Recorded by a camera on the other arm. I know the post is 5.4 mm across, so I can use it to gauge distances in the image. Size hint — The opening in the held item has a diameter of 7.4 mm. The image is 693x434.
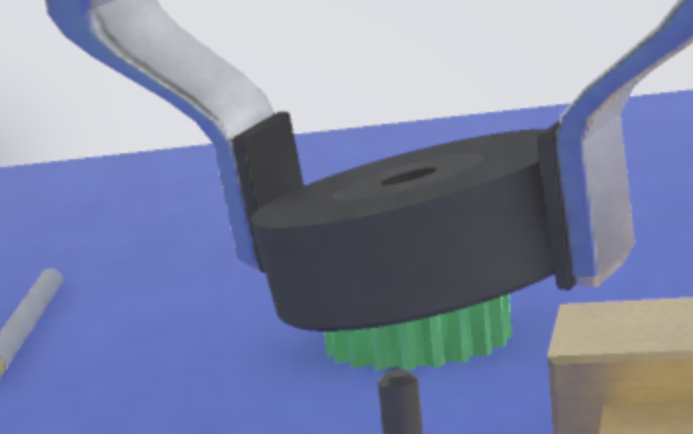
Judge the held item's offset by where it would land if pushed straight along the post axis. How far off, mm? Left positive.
-5.9 mm
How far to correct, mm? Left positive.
5.9 mm
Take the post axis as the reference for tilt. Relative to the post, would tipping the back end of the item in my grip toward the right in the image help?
Yes
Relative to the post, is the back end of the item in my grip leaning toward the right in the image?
No
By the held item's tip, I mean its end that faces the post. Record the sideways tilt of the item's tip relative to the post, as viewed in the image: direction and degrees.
Right, 9°
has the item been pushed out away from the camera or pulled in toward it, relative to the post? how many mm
pulled in toward the camera, 4.0 mm
